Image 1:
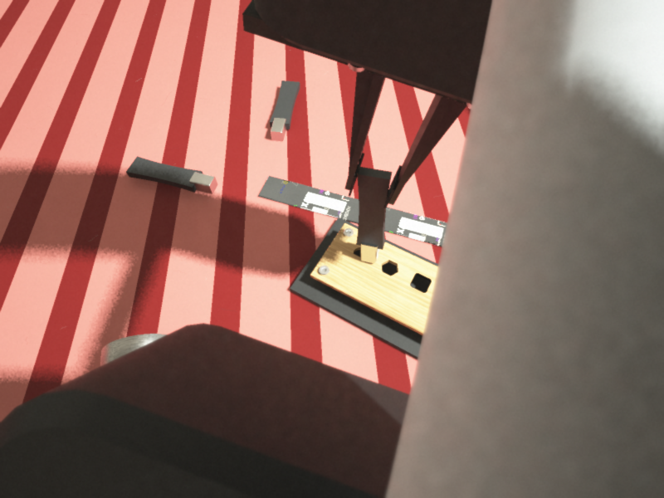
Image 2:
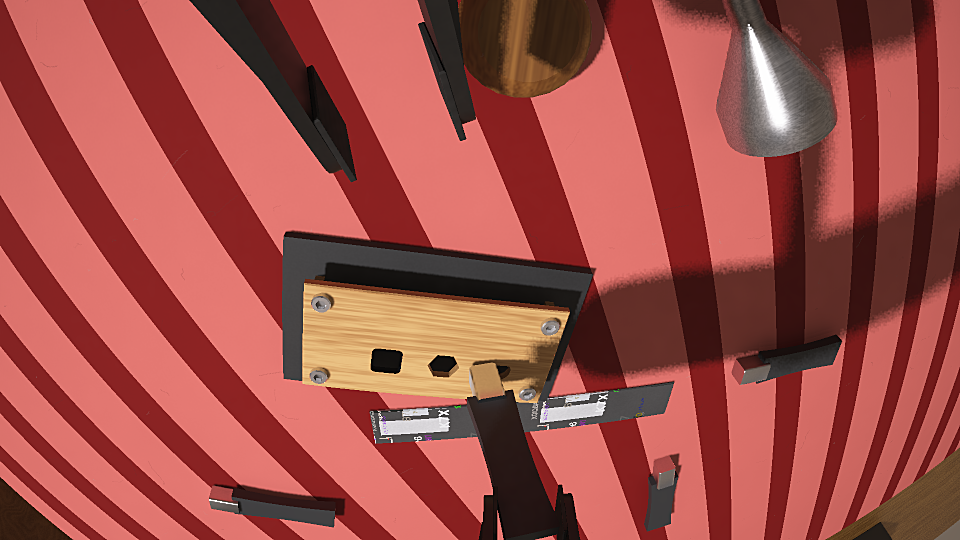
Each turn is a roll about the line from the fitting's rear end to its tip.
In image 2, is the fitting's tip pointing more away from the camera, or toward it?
away
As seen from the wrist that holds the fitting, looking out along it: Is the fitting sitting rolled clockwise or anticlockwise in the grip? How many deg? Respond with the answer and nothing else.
clockwise, 2°
